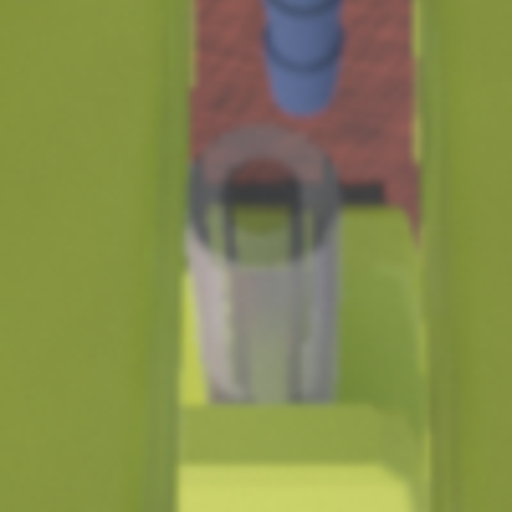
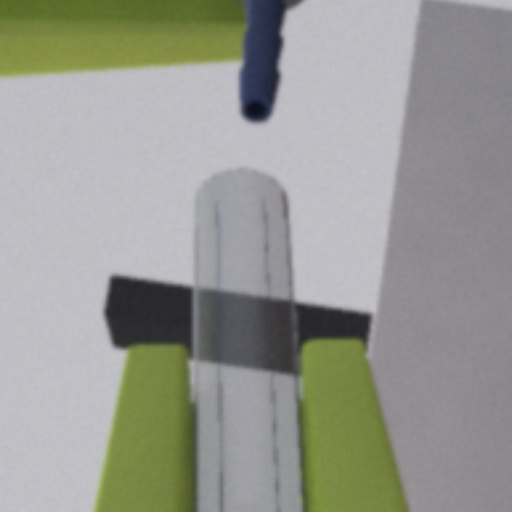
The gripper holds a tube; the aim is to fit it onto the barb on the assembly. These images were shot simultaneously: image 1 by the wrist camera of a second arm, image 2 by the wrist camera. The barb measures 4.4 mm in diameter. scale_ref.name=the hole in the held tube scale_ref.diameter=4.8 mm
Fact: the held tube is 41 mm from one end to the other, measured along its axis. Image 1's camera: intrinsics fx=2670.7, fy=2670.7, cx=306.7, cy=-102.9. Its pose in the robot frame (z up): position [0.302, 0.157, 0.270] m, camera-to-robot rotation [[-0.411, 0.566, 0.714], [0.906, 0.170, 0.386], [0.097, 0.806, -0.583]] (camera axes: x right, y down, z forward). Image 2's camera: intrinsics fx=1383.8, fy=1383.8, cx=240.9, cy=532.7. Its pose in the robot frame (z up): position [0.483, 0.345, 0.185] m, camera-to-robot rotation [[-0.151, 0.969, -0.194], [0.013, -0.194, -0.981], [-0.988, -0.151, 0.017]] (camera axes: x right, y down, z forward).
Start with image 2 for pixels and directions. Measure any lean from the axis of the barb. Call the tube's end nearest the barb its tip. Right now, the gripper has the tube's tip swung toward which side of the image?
Left
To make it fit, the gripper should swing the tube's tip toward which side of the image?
Right
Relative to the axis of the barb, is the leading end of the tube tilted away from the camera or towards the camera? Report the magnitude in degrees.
away, 1°
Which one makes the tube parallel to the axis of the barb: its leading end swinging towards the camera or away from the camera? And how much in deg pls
towards, 1°
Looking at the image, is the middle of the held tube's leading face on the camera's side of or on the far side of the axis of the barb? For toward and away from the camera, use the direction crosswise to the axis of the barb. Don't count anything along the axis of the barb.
far side
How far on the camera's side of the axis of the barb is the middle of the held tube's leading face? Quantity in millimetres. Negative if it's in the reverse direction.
-2.5
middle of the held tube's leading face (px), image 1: [262, 195]
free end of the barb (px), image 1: [303, 87]
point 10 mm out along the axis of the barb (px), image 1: [303, 169]
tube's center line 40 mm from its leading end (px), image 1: [270, 394]
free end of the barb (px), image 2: [256, 109]
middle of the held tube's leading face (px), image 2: [241, 205]
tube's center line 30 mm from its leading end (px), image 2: [247, 438]
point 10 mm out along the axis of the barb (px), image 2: [250, 174]
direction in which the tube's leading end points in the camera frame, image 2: [-0.02, -0.81, 0.59]
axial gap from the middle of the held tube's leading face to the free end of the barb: 11.8 mm
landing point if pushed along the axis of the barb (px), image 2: [248, 129]
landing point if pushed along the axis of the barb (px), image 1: [259, 101]
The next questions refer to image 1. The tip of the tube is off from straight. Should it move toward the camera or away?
away
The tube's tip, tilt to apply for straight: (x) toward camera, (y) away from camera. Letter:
y
